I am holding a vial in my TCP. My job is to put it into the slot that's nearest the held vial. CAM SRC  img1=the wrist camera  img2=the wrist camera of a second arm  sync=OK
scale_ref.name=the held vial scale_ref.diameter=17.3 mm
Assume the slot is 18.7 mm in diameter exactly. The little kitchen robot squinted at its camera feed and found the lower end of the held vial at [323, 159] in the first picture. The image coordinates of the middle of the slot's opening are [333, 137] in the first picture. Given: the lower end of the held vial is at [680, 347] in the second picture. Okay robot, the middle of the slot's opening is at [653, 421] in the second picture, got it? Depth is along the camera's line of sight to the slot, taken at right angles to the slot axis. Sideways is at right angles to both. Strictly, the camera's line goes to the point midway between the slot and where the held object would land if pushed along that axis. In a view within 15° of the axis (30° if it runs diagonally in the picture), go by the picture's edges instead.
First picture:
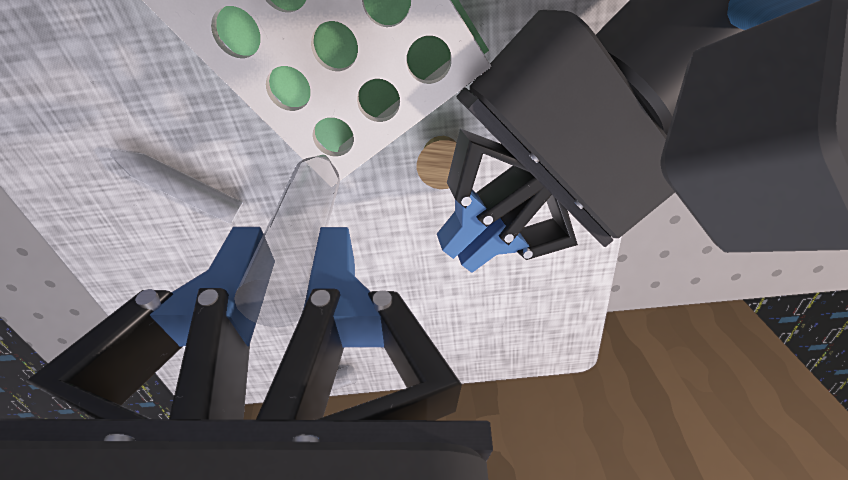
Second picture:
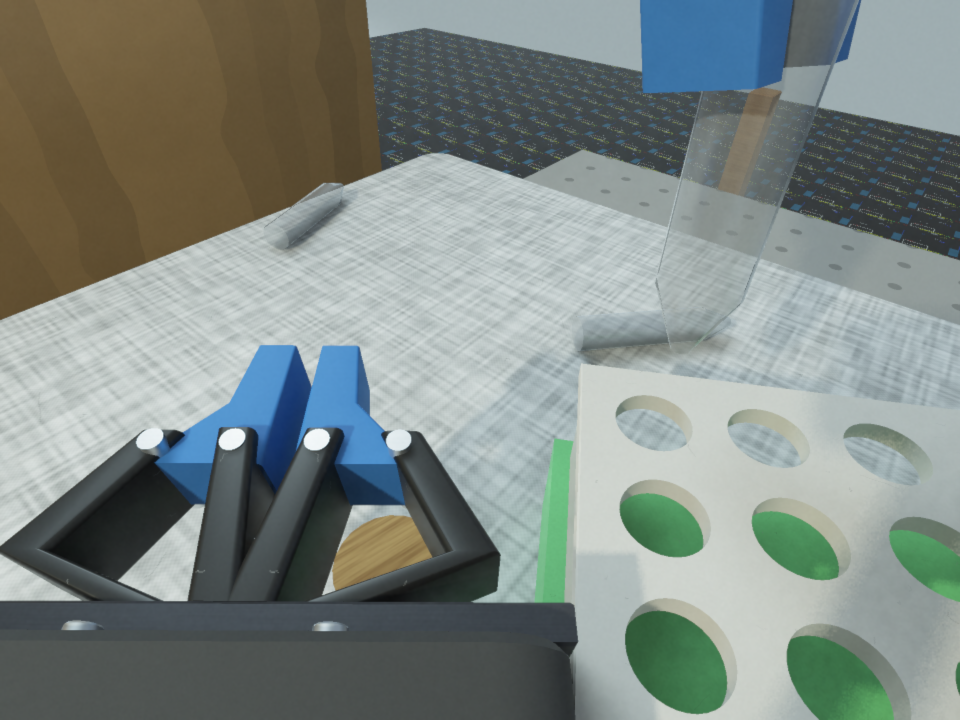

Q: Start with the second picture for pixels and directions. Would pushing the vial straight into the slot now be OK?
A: Yes. It's lined up and straight, so guide it straight in.
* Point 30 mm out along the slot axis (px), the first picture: [321, 166]
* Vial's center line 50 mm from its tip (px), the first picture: [297, 232]
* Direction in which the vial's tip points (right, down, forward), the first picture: [-0.02, -0.61, 0.80]
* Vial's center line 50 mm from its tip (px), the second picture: [756, 102]
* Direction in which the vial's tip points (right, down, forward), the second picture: [-0.01, 0.77, 0.64]
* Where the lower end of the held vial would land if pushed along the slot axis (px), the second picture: [654, 421]
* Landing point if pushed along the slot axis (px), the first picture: [332, 137]
